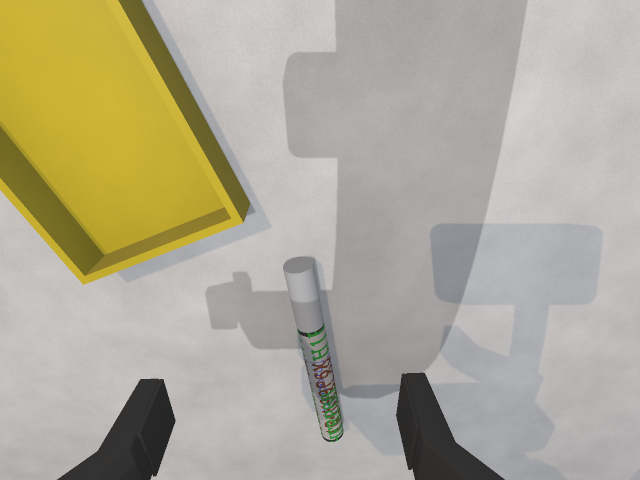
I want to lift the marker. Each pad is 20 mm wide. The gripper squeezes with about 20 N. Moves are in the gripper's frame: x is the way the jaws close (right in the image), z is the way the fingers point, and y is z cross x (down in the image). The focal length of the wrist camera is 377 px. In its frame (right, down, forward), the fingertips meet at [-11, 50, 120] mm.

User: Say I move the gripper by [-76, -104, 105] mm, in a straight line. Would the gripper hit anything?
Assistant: Yes.

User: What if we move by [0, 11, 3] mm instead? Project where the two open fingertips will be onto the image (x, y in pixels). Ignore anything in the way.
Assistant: [179, 414] and [393, 409]

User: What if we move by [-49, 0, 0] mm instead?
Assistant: [13, 403] and [245, 398]

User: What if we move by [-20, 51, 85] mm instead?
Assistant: [201, 334] and [327, 332]
